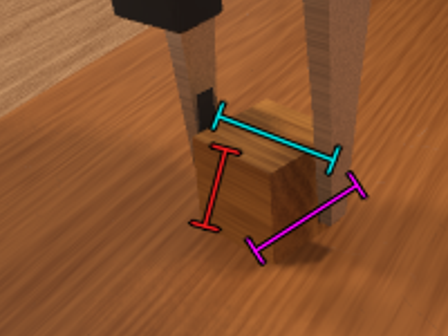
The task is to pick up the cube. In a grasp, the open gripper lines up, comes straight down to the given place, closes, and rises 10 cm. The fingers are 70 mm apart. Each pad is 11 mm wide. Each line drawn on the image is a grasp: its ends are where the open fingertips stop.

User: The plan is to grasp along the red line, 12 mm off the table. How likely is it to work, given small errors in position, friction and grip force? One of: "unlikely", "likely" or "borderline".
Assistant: unlikely
